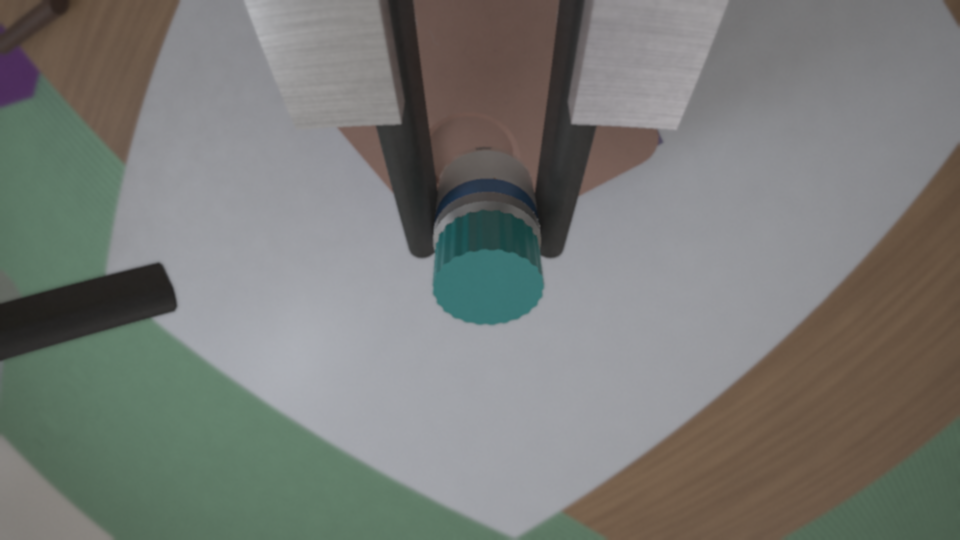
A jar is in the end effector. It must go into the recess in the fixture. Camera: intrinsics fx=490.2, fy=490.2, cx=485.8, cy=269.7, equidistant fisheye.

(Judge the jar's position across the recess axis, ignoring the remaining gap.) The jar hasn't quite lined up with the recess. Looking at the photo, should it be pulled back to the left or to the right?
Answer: It should be pulled back to the left.
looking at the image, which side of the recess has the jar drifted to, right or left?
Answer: right
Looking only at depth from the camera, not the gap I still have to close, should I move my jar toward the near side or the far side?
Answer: Toward the far side.
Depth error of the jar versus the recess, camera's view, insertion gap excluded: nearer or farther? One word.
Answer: nearer
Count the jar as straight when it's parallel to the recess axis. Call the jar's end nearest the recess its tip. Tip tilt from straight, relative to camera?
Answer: 7° toward the camera.
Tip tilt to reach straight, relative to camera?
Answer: 7° away from the camera.
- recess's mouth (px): (469, 160)
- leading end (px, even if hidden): (485, 182)
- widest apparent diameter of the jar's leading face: 77 px
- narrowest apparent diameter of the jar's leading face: 62 px
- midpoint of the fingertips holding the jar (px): (486, 227)
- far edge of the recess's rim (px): (468, 198)
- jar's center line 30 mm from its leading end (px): (487, 262)
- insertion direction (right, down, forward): [0.00, -0.61, 0.79]
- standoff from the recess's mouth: 28.2 mm
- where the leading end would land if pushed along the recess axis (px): (485, 140)
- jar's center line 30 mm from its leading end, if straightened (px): (485, 248)
